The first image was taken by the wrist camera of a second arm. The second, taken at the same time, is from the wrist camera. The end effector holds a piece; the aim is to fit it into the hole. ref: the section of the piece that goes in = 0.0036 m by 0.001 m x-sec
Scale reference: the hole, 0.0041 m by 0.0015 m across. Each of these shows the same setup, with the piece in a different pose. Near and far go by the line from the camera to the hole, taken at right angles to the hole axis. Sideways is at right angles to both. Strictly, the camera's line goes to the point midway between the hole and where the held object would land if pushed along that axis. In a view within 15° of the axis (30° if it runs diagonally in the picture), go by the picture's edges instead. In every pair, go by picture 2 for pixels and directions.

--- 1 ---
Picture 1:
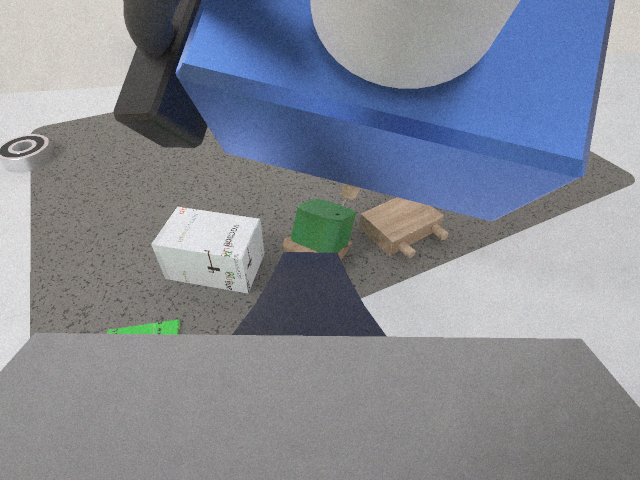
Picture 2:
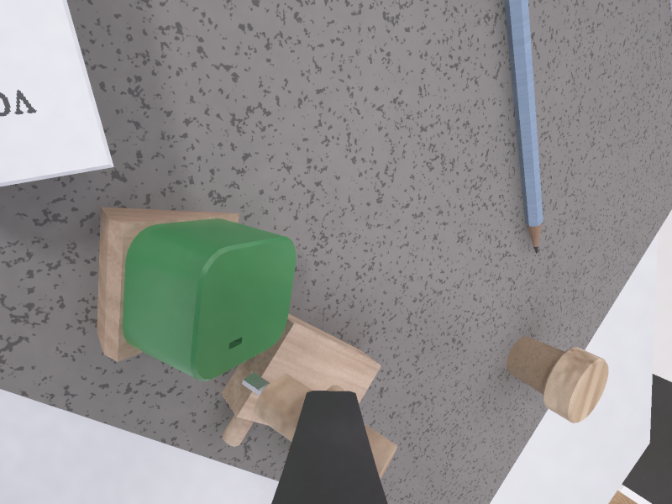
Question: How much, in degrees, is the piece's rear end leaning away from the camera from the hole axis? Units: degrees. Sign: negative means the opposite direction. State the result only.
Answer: 7

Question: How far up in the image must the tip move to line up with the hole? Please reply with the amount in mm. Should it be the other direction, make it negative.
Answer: 5.1

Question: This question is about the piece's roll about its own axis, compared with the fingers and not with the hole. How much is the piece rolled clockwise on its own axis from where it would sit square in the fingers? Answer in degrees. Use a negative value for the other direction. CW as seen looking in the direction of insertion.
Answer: 17

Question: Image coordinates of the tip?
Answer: (248, 377)

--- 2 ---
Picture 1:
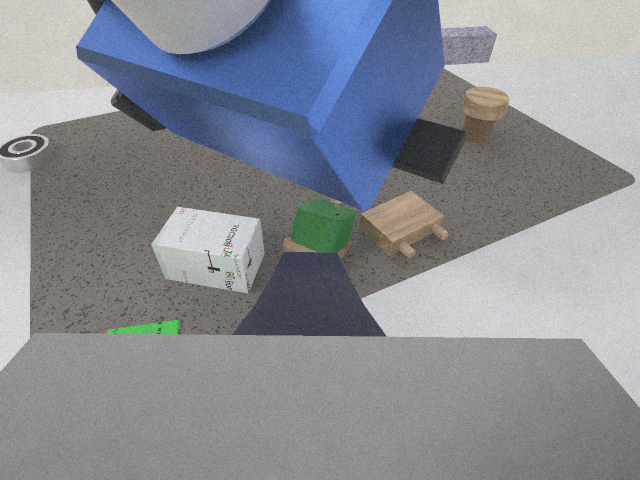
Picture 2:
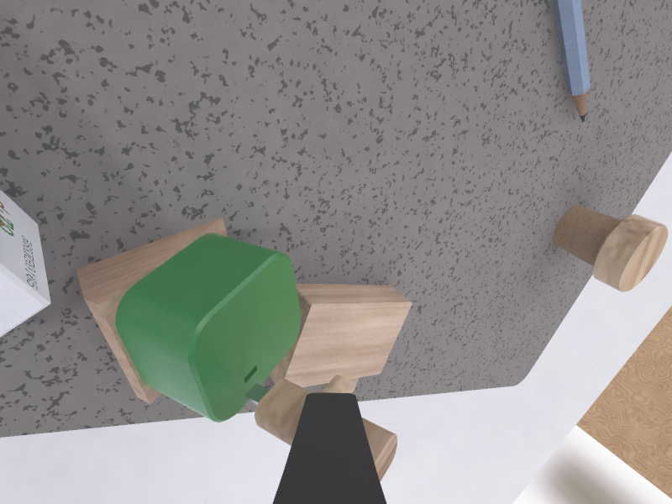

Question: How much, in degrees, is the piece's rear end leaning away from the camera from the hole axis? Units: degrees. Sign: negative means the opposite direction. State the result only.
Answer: -5

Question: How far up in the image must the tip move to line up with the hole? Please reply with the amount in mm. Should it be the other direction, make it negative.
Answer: 2.9

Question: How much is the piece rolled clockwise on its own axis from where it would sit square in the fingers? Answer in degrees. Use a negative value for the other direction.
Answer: -5

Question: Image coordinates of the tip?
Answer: (251, 390)
